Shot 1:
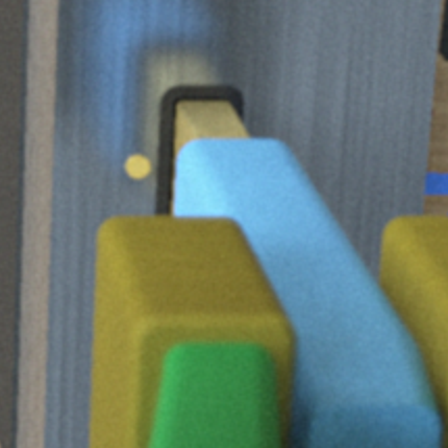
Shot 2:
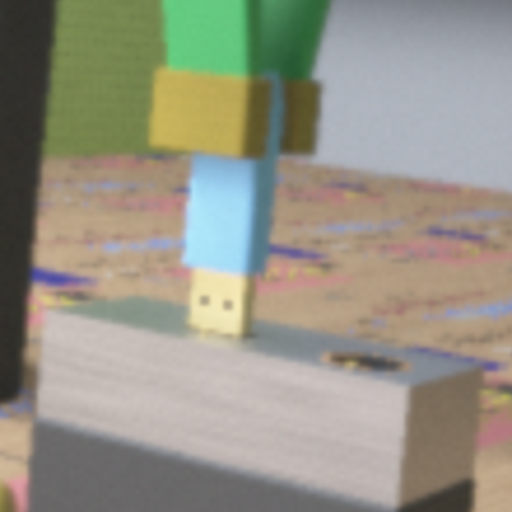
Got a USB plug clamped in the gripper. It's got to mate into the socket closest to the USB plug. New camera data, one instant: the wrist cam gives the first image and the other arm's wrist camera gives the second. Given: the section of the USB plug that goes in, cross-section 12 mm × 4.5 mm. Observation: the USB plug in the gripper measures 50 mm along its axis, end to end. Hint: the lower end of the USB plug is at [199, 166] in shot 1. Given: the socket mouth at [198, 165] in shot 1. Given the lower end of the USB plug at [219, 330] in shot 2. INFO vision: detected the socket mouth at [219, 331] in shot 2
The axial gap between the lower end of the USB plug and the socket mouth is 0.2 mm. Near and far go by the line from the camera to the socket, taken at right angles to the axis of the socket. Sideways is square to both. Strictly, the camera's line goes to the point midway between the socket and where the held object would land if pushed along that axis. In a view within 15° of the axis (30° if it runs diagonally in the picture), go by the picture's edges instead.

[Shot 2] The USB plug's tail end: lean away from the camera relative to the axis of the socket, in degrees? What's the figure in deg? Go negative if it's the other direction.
0.0
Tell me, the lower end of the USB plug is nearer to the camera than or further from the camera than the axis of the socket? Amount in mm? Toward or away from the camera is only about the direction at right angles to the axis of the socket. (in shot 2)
Further, 0.1 mm
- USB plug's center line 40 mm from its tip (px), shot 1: [323, 410]
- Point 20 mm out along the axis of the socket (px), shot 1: [251, 269]
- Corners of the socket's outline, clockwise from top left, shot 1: [173, 97], [231, 97], [223, 232], [166, 232]
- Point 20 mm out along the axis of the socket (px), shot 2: [229, 228]
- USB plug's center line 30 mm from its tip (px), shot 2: [234, 175]
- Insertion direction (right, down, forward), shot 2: [-0.09, 0.99, 0.09]
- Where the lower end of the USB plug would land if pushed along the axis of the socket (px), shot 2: [219, 331]
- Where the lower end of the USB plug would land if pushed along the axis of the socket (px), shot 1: [199, 165]
